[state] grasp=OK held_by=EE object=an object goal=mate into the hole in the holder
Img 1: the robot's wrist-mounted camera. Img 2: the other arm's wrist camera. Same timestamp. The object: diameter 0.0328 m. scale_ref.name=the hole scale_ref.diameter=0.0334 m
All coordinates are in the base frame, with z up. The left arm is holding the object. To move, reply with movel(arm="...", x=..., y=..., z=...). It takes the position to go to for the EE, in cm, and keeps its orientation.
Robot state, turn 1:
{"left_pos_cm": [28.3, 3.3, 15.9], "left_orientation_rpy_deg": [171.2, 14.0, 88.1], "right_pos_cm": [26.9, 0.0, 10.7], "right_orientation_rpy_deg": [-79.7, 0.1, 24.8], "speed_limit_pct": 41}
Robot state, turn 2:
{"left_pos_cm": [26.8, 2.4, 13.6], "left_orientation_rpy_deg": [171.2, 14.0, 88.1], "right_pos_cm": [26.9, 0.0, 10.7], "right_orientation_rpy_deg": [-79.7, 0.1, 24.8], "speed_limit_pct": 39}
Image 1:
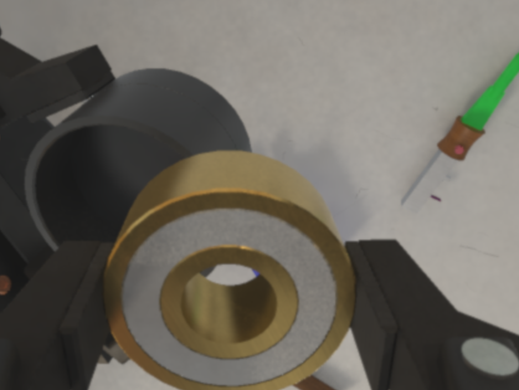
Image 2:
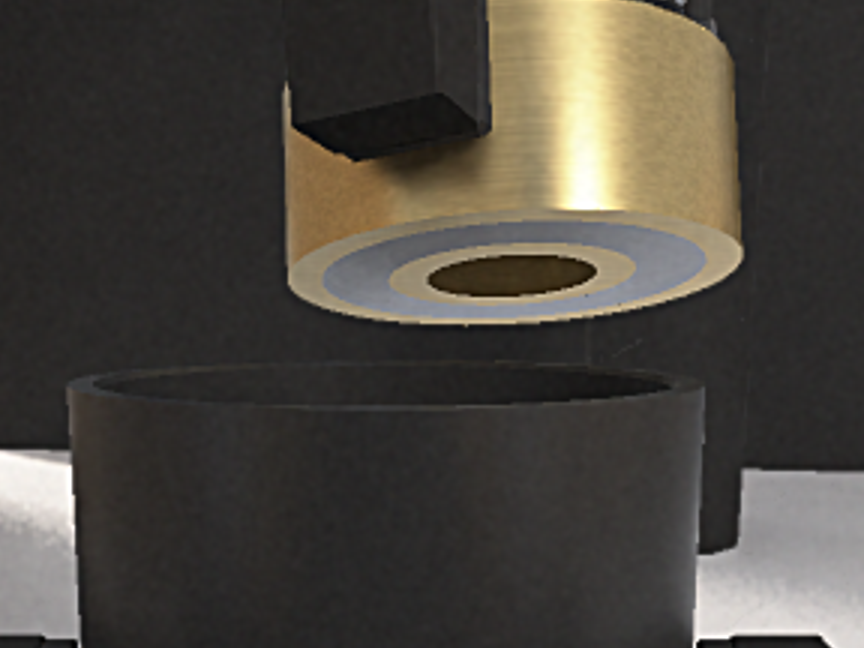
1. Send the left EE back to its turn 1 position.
movel(arm="left", x=28.3, y=3.3, z=15.9)
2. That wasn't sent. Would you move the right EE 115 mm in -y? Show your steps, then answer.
Now at [26.9, 0.0, 10.7]
Move by [0.0, -11.5, 0.0]
x: 26.9 + 0.0 = 26.9
y: 0.0 - 11.5 = -11.5
z: 10.7 + 0.0 = 10.7
Answer: movel(arm="right", x=26.9, y=-11.5, z=10.7)
